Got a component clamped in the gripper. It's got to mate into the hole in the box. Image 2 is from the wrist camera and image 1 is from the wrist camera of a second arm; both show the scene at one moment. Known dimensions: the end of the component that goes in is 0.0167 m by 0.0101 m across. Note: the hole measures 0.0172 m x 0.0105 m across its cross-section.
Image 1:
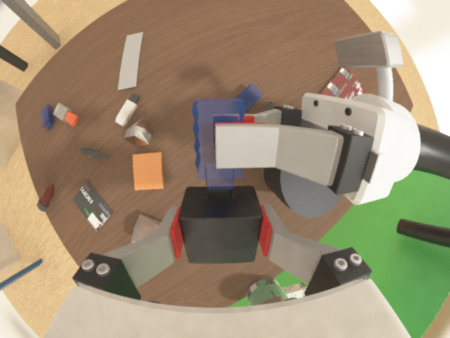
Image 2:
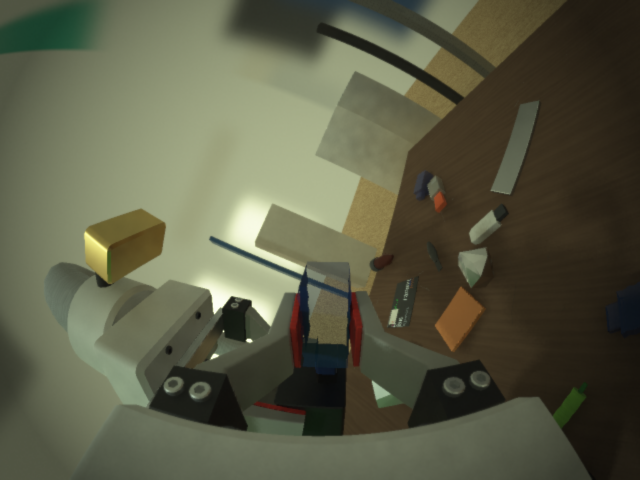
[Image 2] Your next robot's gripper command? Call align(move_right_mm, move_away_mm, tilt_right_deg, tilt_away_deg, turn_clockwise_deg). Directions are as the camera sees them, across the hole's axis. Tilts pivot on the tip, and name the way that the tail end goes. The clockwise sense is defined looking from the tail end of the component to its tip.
align(0.0, 0.2, 0, 0, 0)
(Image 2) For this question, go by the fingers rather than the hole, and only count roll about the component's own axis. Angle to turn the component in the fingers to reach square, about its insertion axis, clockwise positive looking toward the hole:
-4°
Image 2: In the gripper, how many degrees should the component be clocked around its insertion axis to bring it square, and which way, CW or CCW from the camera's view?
4° CCW
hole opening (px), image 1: [219, 193]
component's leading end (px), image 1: [219, 185]
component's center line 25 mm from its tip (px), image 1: [219, 146]
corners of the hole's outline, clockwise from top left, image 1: [206, 189], [232, 189], [233, 198], [205, 198]
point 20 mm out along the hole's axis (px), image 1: [219, 165]
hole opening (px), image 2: [327, 371]
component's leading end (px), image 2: [327, 363]
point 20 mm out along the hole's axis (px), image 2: [326, 343]
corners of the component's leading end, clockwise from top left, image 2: [319, 352], [337, 352], [336, 374], [316, 373]
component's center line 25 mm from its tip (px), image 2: [326, 324]
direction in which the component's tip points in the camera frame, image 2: [0.02, 0.95, 0.30]
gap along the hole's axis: 6.6 mm
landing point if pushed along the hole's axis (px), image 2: [327, 371]
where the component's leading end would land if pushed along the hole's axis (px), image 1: [220, 193]
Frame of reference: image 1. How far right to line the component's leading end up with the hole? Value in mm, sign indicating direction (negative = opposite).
-0.2
